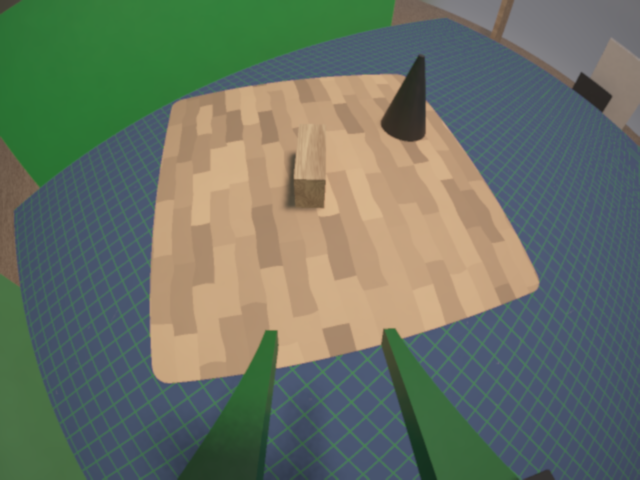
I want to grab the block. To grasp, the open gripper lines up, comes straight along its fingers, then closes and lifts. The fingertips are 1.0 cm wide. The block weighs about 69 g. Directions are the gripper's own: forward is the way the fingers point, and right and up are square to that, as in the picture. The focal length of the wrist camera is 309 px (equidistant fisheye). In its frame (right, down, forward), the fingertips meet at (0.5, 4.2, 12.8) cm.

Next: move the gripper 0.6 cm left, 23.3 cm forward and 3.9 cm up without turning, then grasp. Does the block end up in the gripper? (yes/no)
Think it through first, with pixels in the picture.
Open fingertips: (292, 176) and (332, 177)
Their height above the table: 0.8 cm
Way in: clear.
The fingers overlap it by 5.2 cm from their tips.
Width at the pads: 2.9 cm
Once gripped, the pads press on it head-on.
Weight: about 69 g
Center of mass: (311, 164)
The pads can hold that.
Answer: yes
